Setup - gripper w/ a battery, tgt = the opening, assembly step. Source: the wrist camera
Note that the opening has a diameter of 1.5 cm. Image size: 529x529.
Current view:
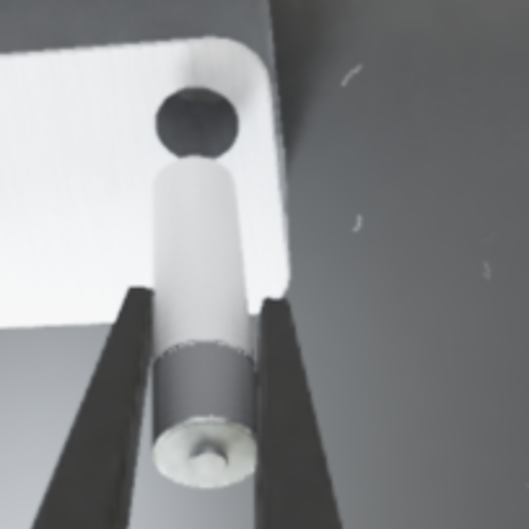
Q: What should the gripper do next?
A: Tilt the battery's back end 6° left and 10° to the near side, pivoting on its tip. Move the battery 0.6 mm left and 6.1 mm to the near side. Then guide it straight in.

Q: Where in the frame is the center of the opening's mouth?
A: (196, 125)

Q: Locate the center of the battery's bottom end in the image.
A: (193, 188)

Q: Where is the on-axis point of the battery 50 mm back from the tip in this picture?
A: (208, 455)

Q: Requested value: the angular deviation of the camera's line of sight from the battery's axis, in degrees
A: 42°

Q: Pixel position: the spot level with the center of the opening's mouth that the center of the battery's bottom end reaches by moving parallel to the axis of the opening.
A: (197, 156)

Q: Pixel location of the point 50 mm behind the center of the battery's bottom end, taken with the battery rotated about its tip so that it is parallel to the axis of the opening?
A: (170, 404)
